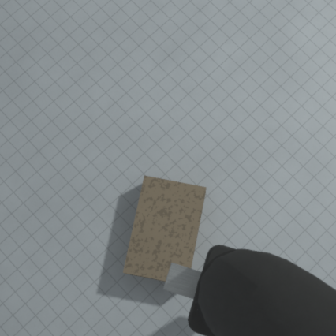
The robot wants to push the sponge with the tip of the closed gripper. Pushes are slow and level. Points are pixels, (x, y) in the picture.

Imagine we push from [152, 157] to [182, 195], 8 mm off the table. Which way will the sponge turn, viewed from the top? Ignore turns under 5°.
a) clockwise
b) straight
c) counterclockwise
a
